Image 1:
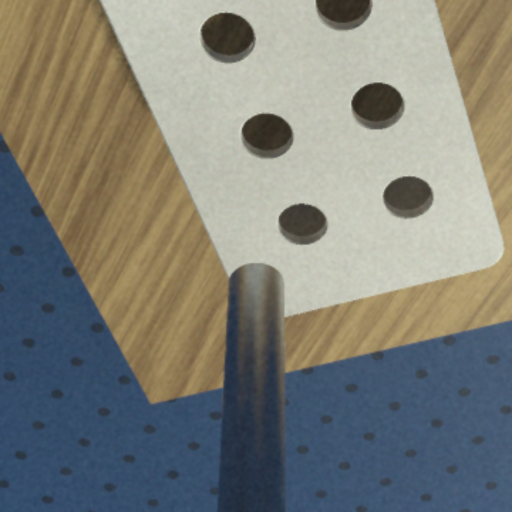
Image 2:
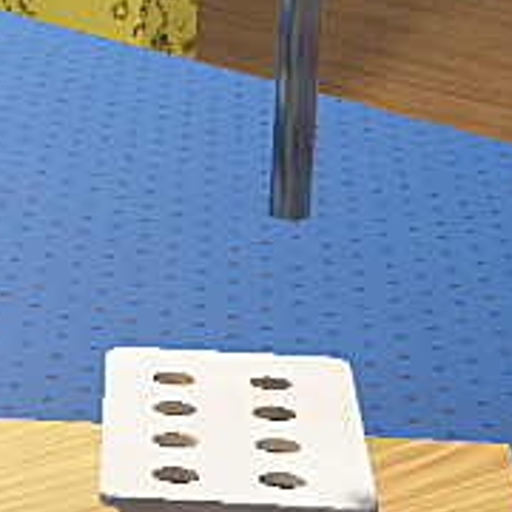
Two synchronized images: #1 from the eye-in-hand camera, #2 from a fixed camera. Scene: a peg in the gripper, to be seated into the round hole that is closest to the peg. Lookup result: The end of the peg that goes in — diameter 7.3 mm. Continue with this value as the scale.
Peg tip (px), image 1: (256, 283)
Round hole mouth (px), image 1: (266, 136)
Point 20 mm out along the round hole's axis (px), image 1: (261, 211)
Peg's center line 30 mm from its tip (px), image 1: (252, 469)
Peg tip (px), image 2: (289, 215)
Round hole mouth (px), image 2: (274, 413)
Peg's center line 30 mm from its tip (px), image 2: (299, 41)
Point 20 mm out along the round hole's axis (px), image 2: (282, 305)
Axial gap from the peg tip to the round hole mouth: 36 mm
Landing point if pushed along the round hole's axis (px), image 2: (274, 413)
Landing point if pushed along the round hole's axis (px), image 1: (266, 136)

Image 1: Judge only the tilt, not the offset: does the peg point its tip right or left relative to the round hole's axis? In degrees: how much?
Left, 2 deg

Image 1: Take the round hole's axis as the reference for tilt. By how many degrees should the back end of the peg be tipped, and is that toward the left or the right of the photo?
2°, toward the left.

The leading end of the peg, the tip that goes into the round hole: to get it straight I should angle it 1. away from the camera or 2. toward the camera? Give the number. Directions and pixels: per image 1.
1

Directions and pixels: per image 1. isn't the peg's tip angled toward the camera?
yes
